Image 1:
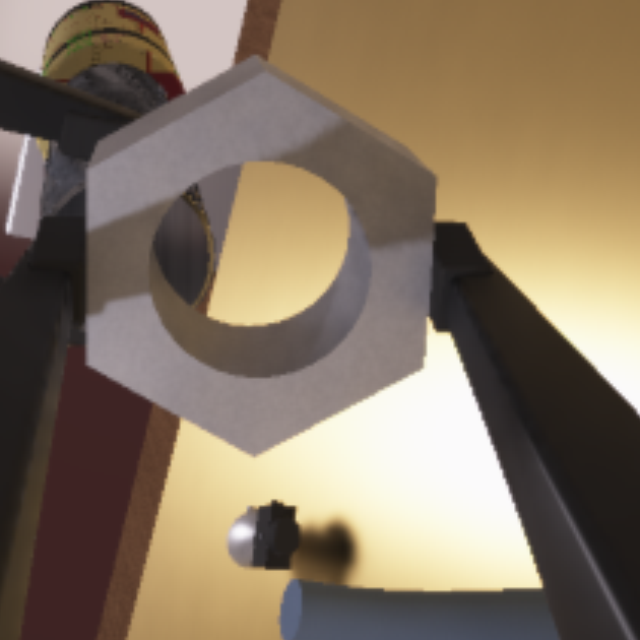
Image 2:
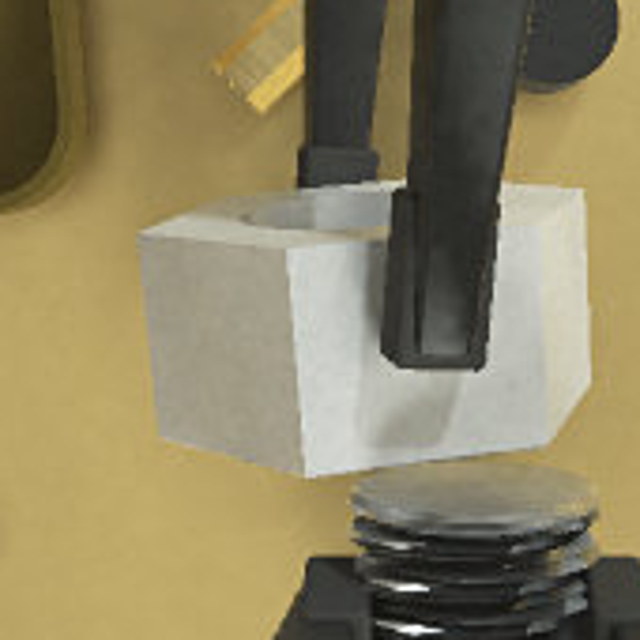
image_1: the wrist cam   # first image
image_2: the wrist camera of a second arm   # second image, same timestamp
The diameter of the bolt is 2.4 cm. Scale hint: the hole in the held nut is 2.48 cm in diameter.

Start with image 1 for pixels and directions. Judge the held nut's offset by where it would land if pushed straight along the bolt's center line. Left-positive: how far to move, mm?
16.3 mm

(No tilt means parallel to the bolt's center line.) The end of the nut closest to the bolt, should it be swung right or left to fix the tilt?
It should be swung left.

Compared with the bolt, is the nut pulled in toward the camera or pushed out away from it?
Pulled in

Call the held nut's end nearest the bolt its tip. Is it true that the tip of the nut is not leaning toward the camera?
Yes

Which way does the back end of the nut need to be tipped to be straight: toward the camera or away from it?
The back end needs to be tipped away from the camera.

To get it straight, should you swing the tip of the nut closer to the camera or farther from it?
closer
